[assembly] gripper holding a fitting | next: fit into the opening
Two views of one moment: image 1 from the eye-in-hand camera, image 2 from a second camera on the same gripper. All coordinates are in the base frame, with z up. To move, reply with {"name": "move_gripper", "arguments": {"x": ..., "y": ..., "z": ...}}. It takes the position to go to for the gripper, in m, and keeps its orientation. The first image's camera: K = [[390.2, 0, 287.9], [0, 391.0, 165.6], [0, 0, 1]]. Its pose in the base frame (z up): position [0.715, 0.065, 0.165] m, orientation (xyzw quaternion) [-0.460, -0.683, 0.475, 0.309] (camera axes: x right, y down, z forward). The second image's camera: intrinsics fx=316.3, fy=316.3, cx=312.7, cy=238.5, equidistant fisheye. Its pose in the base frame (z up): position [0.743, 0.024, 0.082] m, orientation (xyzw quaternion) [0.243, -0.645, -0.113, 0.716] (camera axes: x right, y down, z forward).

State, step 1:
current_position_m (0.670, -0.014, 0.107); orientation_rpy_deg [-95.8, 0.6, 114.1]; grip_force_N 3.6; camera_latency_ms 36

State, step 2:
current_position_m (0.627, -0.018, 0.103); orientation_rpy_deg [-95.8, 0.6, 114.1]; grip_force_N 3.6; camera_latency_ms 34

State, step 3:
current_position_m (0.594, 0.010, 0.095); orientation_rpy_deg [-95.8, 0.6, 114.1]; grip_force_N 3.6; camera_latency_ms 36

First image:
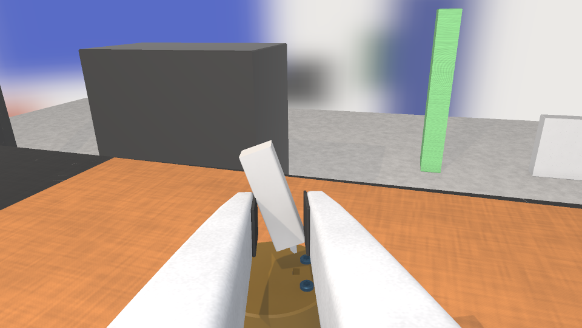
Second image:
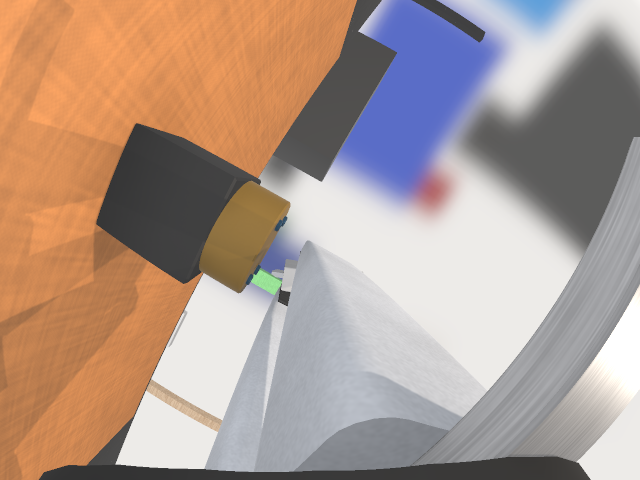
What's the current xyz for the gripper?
(0.594, 0.010, 0.095)
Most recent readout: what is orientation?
[-95.8, 0.6, 114.1]
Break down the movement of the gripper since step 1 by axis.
(-0.076, 0.024, -0.012)
